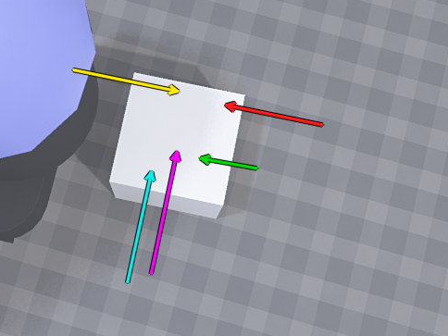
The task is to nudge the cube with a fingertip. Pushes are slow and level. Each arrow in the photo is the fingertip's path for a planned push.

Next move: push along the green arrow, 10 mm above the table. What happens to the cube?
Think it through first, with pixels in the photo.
The push goes from (256, 168) to (201, 158).
In the photo, it goes mostly left.
The center of mass is at (176, 149). Projected to the push's height, it's at (176, 155).
The push's line passes through the center of mass.
Pushing left, through the center of mass, slides it with almost no turn.
Answer: It slides along with almost no turn.
